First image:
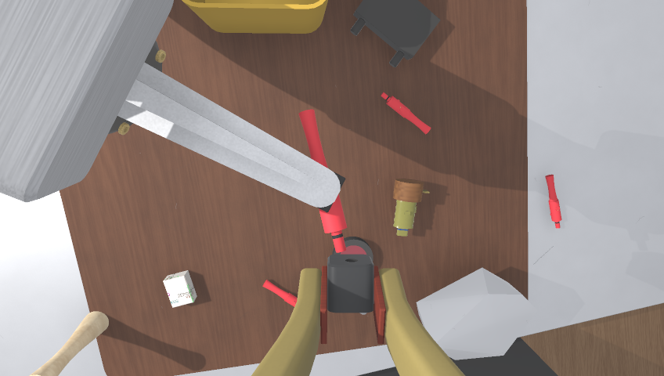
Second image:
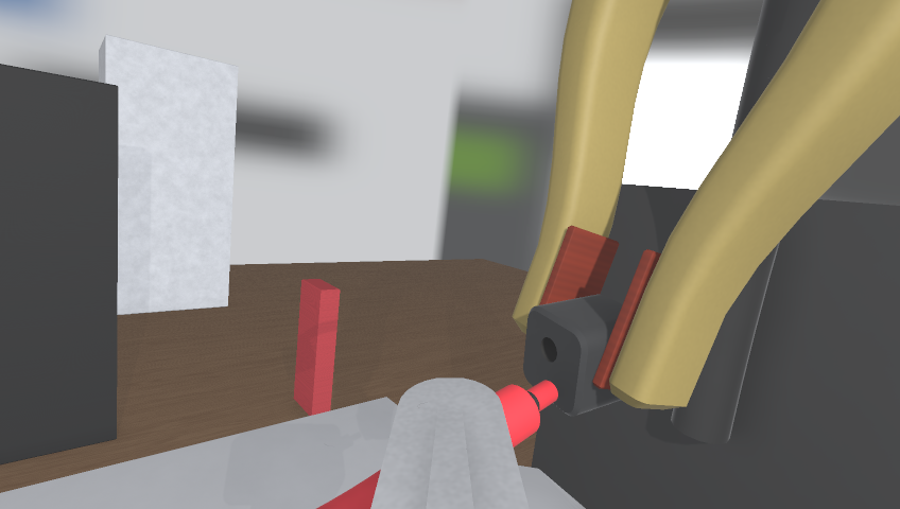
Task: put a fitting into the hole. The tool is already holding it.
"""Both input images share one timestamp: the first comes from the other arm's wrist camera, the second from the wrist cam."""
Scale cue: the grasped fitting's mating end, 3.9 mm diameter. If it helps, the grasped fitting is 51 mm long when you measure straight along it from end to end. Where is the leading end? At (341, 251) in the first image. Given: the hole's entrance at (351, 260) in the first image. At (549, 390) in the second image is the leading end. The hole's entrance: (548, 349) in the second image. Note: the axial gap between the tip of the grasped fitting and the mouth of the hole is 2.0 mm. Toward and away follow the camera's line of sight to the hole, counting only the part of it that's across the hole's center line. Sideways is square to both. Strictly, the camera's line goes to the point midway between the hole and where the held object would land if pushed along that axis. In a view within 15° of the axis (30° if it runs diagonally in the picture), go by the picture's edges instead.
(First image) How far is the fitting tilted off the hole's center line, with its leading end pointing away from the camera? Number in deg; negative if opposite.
-1.4

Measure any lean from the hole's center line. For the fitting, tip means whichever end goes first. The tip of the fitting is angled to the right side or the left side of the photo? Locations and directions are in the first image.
It is angled to the right side.

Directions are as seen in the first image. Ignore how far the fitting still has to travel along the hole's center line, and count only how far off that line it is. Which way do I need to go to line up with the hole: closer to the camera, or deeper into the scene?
Closer to the camera.

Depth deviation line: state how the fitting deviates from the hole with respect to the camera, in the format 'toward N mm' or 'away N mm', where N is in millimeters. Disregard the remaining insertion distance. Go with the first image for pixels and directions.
away 5.6 mm
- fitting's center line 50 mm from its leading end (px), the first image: (307, 115)
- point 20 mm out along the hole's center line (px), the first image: (351, 202)
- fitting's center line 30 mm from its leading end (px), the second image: (408, 479)
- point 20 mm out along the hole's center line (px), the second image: (448, 374)
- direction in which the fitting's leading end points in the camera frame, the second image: [0.75, -0.20, 0.63]
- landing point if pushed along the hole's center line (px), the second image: (558, 387)
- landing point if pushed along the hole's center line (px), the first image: (341, 256)
